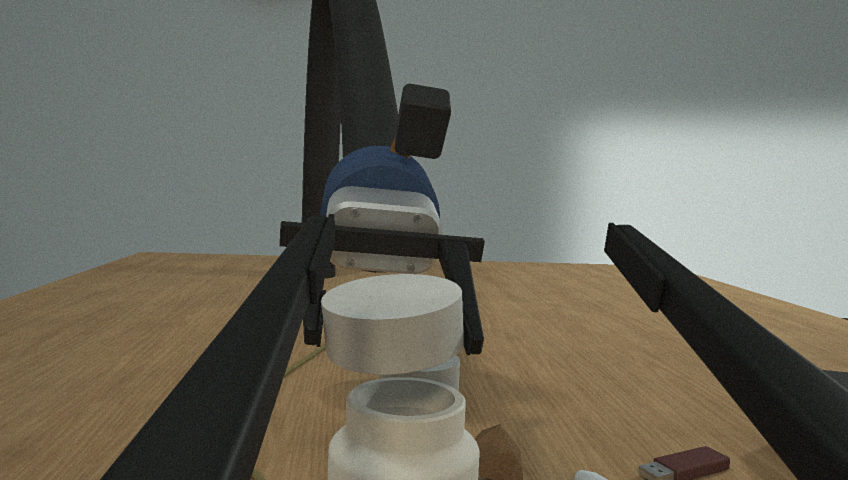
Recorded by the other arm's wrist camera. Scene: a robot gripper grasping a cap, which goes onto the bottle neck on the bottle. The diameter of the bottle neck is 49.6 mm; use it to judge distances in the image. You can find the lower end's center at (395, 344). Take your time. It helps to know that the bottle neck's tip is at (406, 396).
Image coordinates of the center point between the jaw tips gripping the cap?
(395, 342)
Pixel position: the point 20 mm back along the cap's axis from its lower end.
(392, 297)
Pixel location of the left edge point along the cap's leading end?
(326, 348)
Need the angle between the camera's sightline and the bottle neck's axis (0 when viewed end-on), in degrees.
69.3 degrees
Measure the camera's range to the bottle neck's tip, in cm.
25.8 cm
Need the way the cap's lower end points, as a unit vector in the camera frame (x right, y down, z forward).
[0.05, 0.97, 0.23]
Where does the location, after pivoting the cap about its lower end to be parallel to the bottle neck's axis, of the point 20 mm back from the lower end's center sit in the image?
(397, 295)
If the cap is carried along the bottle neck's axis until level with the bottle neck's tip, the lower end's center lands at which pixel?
(393, 401)
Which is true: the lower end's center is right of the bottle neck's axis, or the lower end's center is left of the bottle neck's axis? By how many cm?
left, 0.53 cm
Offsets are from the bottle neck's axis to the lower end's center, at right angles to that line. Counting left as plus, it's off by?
5.3 mm
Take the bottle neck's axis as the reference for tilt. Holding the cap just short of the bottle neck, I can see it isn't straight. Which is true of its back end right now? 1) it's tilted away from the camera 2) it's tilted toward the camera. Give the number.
2
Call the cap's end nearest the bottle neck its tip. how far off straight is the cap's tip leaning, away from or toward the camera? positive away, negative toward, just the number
+7.0°
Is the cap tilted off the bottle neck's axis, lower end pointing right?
yes
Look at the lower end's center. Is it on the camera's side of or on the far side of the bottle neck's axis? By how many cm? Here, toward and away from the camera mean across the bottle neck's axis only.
camera's side, 0.57 cm
